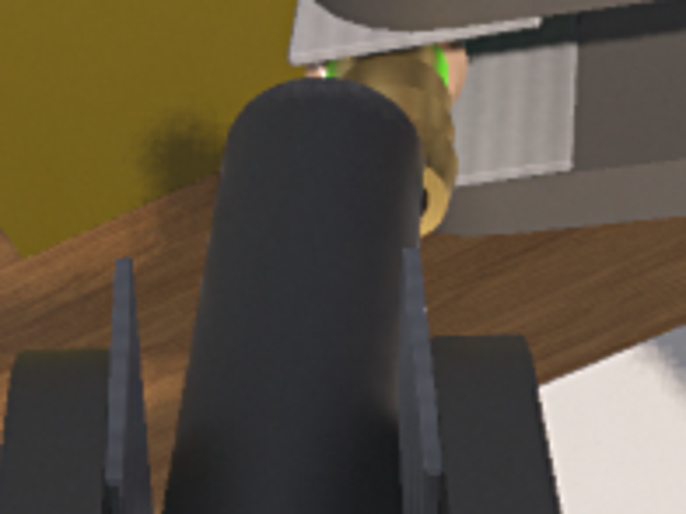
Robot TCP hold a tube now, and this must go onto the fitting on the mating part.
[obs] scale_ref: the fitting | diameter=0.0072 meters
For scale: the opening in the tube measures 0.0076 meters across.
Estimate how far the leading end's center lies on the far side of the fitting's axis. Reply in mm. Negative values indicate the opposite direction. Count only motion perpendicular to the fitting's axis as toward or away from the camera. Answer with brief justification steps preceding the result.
Leading end at (324, 158), fitting at (396, 202)
Gap along the axis ≈ 0.6 mm
Pushed straight on, it lands at (324, 151)
Its miss has a component of 55.3 px towards the camera
Scale that way ≈ 14.96 px/mm
Offset = 55.3 / 14.96 = 3.7 mm
So: -3.7
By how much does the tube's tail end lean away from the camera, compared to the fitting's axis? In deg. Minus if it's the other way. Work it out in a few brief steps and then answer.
Leading end at (324, 158)
20 mm back along its center line: (294, 404)
If it were straight, that would be at (334, 406)
The difference has a component of 3.4 px towards the camera
At about 15.63 px/mm, that's 3.4 / 15.63 = 0.2 mm
Its tail end leans asin(0.2 / 20) = 1° that way, so its leading end points away from the camera
So: -1
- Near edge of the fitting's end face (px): (394, 160)
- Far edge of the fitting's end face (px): (398, 242)
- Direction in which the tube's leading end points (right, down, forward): [0.11, -0.71, 0.69]
